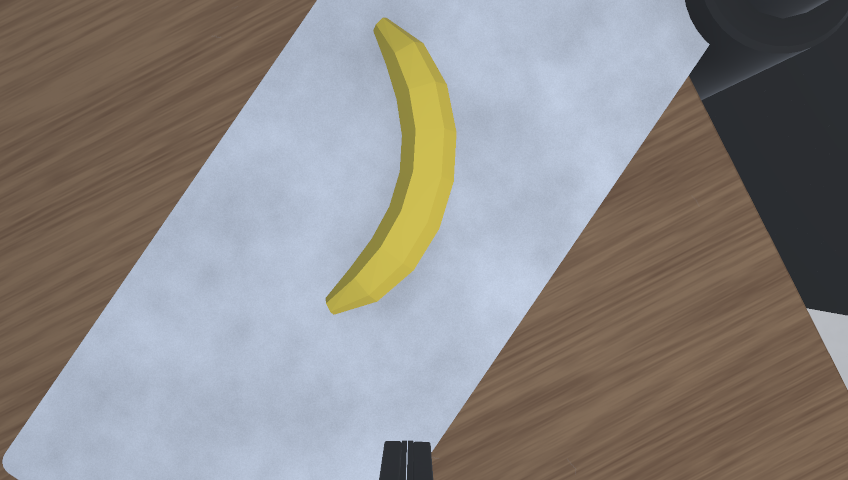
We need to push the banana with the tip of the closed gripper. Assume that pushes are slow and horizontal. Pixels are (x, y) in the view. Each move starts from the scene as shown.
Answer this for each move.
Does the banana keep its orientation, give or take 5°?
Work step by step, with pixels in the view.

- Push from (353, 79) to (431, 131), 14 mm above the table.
Center of mass: (409, 173)
Looking along the push, its line passes 26 mm left of the center of mass.
Pushing on the left turns it clockwise.
Answer: No.

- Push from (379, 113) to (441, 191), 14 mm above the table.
Center of mass: (409, 173)
Looking along the push, its line passes 8 mm left of the center of mass.
Pushing on the left turns it clockwise.
Answer: No.

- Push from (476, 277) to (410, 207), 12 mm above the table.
Center of mass: (409, 173)
Looking along the push, its line passes 12 mm left of the center of mass.
Pushing on the left turns it clockwise.
Answer: No.
